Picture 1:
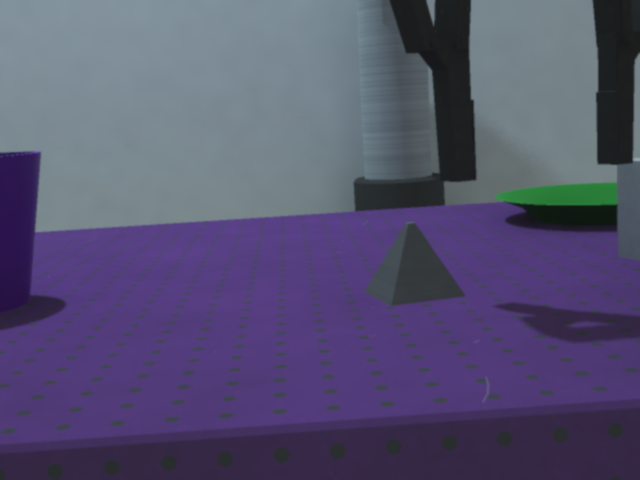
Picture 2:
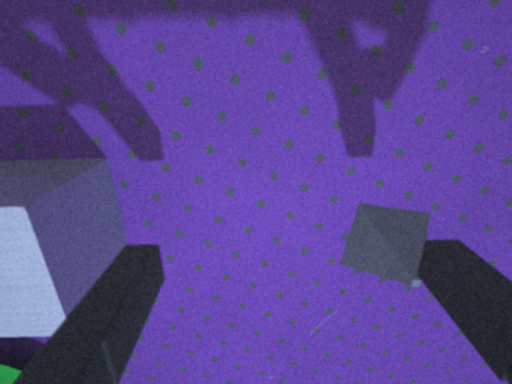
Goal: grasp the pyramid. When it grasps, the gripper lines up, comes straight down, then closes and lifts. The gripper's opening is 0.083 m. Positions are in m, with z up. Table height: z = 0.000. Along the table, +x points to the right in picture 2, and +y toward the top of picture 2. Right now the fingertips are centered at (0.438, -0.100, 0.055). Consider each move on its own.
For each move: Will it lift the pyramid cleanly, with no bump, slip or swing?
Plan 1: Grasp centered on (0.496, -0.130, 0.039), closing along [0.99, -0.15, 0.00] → No.
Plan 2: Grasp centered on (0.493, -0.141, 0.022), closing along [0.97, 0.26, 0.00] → No.
